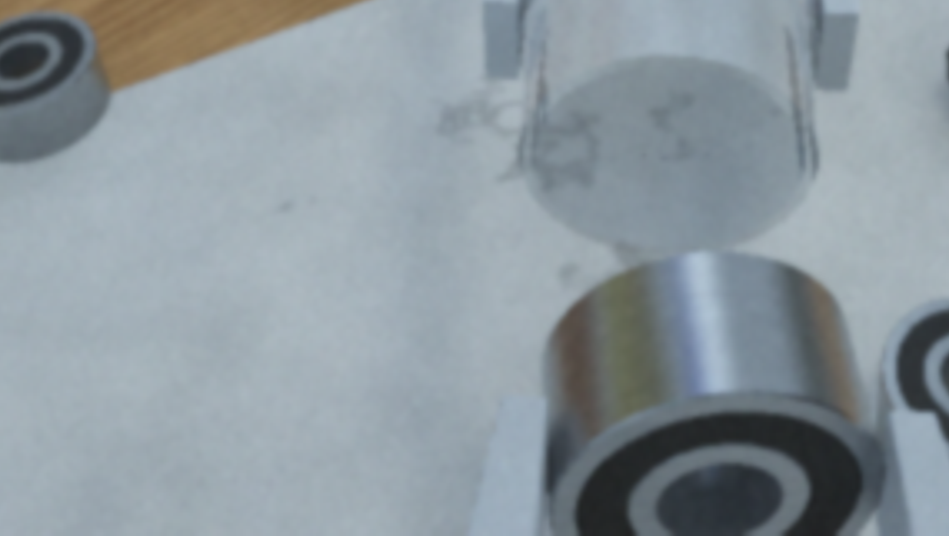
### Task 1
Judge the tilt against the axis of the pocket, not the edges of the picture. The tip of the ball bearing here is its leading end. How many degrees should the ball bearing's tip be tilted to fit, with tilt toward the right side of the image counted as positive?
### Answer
7°

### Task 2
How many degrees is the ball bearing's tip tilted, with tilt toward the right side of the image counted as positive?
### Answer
-7°

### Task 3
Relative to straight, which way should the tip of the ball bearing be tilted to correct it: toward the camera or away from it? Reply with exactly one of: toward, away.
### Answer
toward

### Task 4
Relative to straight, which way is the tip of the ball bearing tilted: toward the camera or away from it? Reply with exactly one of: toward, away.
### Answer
away

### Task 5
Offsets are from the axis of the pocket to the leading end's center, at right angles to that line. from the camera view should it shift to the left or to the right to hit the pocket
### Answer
to the left

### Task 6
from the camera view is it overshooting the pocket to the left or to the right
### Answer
to the right
